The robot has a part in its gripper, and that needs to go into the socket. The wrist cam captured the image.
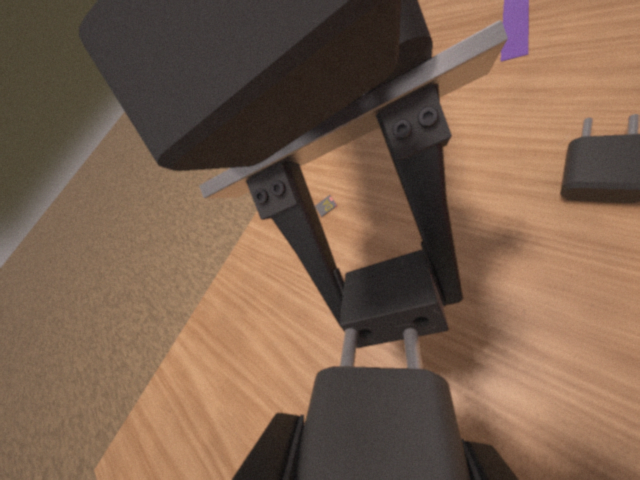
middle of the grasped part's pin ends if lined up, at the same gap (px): x=392, y=333
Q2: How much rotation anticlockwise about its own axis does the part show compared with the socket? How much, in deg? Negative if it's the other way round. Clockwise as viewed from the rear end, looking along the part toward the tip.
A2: -16
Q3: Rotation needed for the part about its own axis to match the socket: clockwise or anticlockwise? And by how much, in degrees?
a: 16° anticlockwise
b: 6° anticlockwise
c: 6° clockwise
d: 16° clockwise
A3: a
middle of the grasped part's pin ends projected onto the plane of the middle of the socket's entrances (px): x=379, y=326
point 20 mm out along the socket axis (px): x=397, y=387
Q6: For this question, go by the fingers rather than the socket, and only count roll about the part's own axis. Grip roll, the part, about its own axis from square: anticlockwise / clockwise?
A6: anticlockwise
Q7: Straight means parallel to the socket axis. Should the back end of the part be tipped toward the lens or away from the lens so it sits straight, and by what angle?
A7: Away from the lens, 5°
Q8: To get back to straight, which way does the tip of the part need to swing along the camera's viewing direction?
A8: Toward the camera
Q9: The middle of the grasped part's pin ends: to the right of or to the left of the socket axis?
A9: left
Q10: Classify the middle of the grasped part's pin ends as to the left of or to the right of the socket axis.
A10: left
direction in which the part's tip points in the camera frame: [0.19, -0.47, 0.86]
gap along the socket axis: 2 mm
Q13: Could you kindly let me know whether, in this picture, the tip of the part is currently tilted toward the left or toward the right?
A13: The tip is tilted toward the right.
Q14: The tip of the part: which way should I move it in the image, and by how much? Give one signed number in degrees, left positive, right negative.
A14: 2°
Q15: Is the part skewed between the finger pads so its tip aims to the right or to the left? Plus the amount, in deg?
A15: right, 2°
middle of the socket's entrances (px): x=392, y=328
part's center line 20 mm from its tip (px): x=379, y=389
